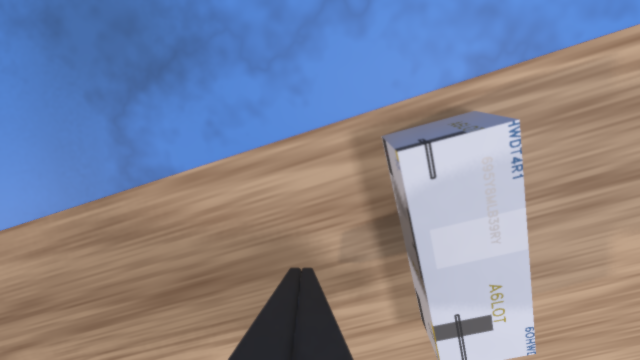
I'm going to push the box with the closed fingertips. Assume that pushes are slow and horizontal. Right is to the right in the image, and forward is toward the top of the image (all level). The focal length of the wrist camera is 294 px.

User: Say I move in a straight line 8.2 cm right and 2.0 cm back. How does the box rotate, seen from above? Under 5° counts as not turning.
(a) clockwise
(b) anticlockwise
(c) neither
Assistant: b
